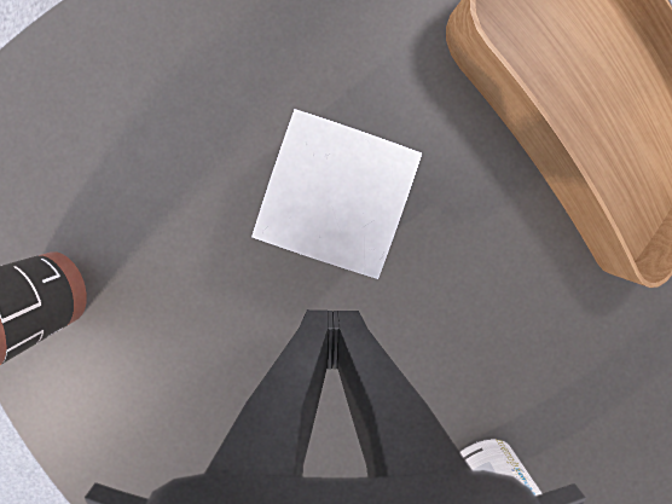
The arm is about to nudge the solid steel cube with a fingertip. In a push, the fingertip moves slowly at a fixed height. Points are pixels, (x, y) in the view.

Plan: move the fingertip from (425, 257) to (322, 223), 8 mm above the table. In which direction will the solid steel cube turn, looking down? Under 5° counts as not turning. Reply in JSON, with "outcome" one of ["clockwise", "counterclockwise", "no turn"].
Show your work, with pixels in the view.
In the view, it goes mostly left.
The center of mass is at (335, 192).
The push's line passes below the center of mass.
Pushing left, below the center of mass, turns it clockwise.
Answer: {"outcome": "clockwise"}
